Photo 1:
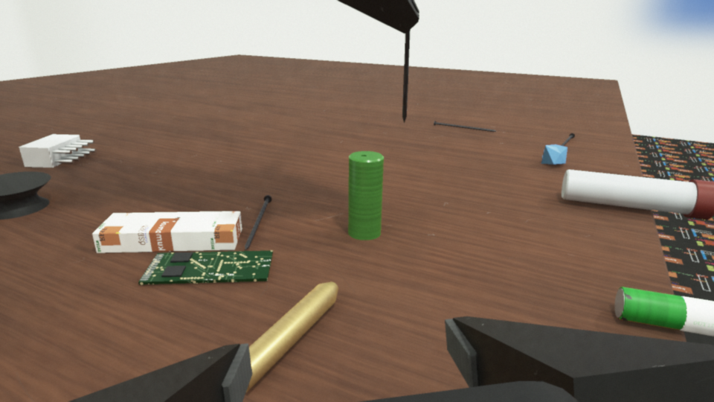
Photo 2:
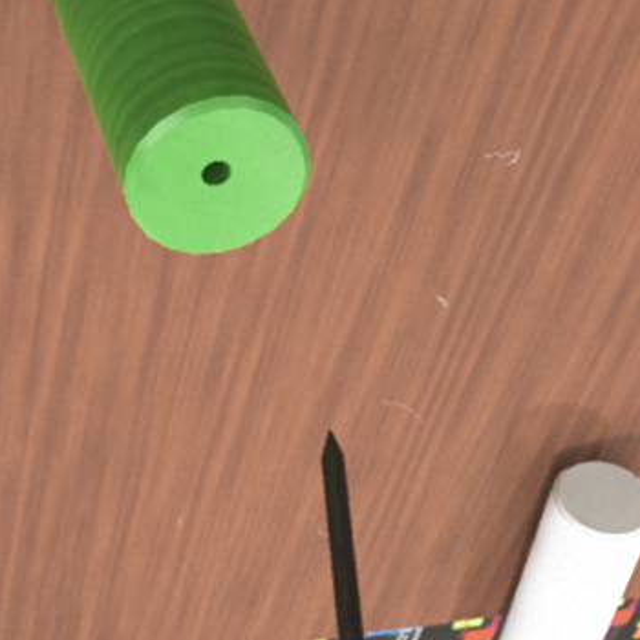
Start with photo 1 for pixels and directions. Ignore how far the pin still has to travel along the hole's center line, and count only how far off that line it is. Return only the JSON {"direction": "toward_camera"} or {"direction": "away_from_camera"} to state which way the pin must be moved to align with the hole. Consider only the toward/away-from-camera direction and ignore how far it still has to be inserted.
{"direction": "toward_camera"}
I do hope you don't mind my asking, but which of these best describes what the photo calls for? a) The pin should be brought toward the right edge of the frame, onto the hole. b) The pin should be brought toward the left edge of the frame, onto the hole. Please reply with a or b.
b
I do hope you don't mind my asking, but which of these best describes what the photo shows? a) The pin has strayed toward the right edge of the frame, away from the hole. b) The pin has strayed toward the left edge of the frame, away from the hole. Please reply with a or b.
a
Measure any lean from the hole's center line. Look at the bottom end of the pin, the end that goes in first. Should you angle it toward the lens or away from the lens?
toward
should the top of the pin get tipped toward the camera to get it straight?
no
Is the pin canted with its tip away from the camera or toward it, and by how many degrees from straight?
Tip away from the camera, 14°
